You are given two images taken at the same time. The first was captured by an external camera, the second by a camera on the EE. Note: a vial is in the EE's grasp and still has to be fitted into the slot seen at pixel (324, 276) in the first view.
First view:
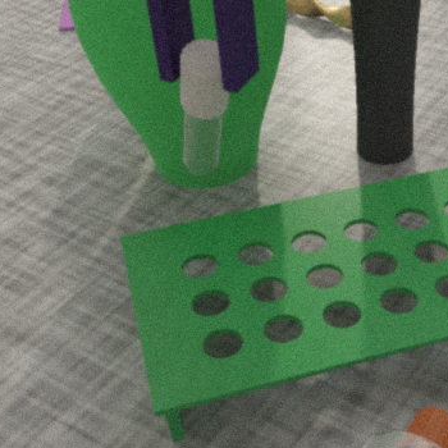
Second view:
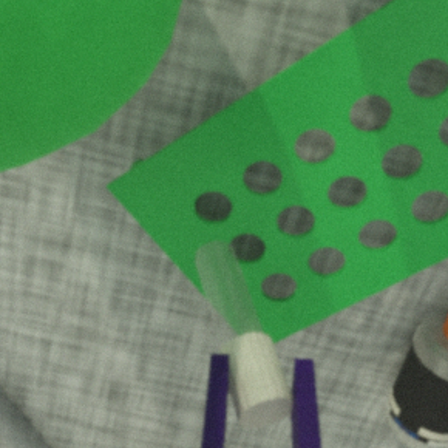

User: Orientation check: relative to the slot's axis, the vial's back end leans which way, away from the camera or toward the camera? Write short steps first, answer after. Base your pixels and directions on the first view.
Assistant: If it were straight, the vial would be seen about 57° from end-on
It's seen about 34° from end-on
Its back end leans 57 - 34 = 23° toward the camera, so its tip points away from the camera
=> toward

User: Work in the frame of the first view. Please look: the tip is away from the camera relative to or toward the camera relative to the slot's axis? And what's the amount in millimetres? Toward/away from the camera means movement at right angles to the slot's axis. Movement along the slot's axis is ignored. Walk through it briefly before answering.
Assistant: The first view: tip at (201, 162), slot at (324, 276)
The second view: tip at (213, 252), slot at (347, 193)
Let g be the gap along the axis, d the offset away from the first view's camera, and s the offset to the right in the first view
s ≈ -28.0 mm
In the first view it looks 30.5 mm out along the axis: 0.75 g + 0.66 d + 0.06 s = 30.5
In the second view it looks 6.9 mm out along the axis: 0.5 g - 0.85 d - 0.17 s = 6.9
Solving: g = 29.7 mm, d = 15.0 mm
=> away, 15.0 mm
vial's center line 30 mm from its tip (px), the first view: (205, 84)
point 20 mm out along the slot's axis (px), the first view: (320, 216)
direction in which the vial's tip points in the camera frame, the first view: [-0.21, 0.42, 0.89]
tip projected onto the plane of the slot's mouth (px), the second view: (221, 186)
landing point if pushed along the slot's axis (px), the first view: (217, 252)

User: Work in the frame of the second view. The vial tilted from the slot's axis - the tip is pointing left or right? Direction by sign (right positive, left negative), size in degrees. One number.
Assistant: -17

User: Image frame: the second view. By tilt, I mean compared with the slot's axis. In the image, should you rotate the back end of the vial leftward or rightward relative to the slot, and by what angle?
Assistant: Leftward, 17°

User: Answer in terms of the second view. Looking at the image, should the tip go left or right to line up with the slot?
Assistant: right

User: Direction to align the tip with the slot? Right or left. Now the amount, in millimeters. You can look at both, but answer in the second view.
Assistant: right, 31.7 mm
